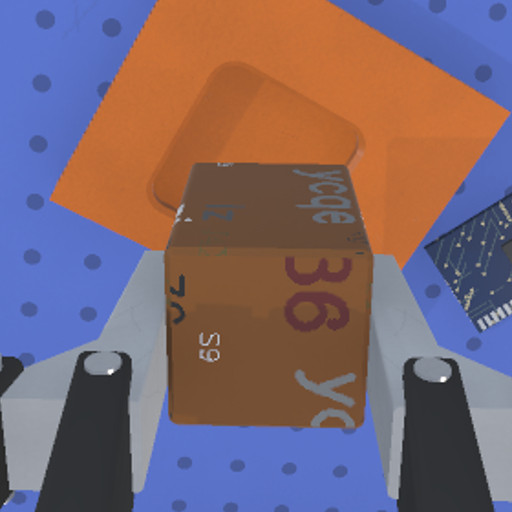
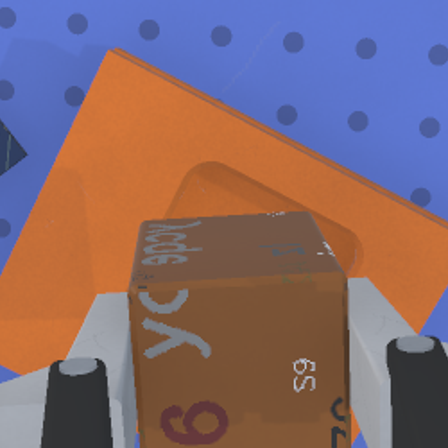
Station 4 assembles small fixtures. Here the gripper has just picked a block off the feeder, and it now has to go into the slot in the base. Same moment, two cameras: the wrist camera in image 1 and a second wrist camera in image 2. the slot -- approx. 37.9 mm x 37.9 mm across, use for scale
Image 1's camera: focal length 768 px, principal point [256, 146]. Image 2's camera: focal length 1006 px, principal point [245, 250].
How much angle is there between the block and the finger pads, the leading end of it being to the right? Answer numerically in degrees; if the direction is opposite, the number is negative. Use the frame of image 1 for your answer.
0
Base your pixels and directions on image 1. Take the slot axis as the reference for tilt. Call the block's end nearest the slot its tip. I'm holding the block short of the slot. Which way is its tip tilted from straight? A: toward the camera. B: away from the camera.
B
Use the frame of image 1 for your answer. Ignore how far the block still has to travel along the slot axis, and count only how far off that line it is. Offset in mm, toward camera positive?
-5 mm
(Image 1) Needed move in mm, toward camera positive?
5 mm
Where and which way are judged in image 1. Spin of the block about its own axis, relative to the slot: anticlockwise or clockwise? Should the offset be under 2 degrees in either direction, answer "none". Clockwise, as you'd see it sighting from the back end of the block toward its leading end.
Anticlockwise
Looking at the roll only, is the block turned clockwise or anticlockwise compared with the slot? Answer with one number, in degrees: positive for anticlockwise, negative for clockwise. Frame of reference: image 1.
30
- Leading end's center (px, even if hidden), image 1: [269, 234]
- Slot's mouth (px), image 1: [256, 168]
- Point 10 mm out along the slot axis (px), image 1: [260, 184]
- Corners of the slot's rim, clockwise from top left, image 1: [226, 58], [368, 138], [283, 268], [144, 198]
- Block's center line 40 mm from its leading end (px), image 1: [267, 341]
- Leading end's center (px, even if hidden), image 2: [230, 297]
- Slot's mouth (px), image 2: [240, 281]
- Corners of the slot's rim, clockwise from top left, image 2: [200, 158], [366, 245], [278, 397], [119, 317]
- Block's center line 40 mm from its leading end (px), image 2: [243, 381]
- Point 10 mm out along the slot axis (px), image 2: [238, 295]
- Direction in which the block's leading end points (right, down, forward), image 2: [-0.06, -0.26, 0.96]
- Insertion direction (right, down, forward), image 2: [0.05, -0.24, 0.97]
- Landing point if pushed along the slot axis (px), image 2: [237, 260]
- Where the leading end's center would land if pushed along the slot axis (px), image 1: [257, 187]
